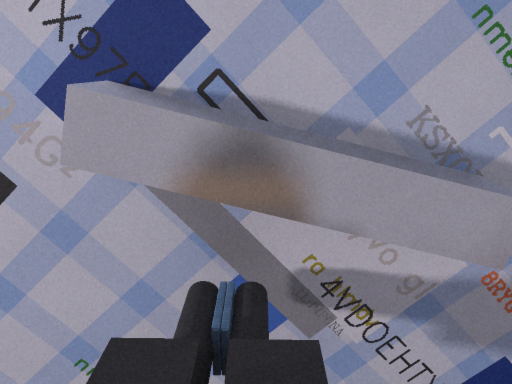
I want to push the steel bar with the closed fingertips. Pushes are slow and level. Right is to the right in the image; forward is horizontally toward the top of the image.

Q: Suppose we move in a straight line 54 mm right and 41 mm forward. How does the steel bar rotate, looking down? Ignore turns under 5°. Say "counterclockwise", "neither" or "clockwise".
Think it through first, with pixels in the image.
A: The push goes from [227, 301] to [411, 181].
In the image, it goes mostly right.
The center of mass is at [296, 171]. Projected to the push's height, it's at [297, 175].
The push's line passes below the center of mass.
Pushing right, below the center of mass, turns it counterclockwise.
Answer: counterclockwise

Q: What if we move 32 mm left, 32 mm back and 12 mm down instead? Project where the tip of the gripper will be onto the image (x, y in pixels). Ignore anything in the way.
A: [149, 353]

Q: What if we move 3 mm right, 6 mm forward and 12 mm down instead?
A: [239, 265]
